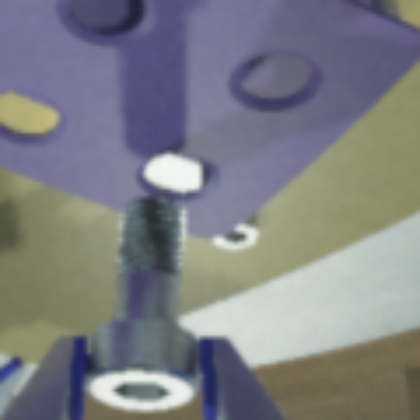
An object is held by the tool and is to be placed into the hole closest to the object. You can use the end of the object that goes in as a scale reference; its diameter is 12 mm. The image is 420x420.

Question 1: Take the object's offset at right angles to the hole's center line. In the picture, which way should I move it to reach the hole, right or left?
right
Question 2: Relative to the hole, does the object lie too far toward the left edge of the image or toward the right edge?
It lies too far toward the left edge.
